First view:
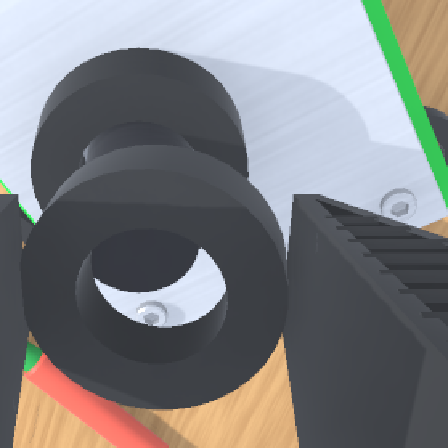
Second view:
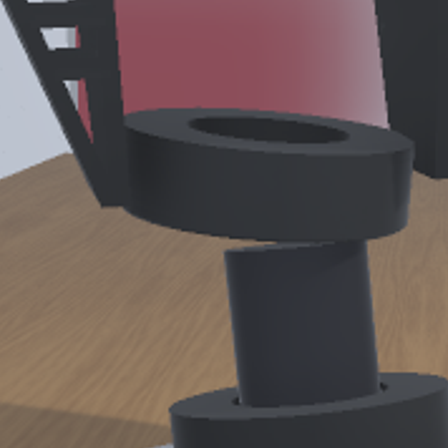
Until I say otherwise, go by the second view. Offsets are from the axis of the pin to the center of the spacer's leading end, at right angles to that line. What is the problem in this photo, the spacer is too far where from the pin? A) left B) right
A
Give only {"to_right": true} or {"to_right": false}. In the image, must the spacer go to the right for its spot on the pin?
{"to_right": true}
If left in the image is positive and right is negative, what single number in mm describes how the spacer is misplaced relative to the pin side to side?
+2 mm
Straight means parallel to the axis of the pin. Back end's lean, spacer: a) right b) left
a
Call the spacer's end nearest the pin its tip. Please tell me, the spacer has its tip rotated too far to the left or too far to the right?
Too far to the left.
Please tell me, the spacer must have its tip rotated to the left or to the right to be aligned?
To the right.
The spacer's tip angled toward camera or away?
away
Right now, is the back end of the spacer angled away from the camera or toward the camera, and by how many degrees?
Toward the camera, 9.9 degrees
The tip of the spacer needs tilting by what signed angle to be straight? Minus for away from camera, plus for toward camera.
+9.9°
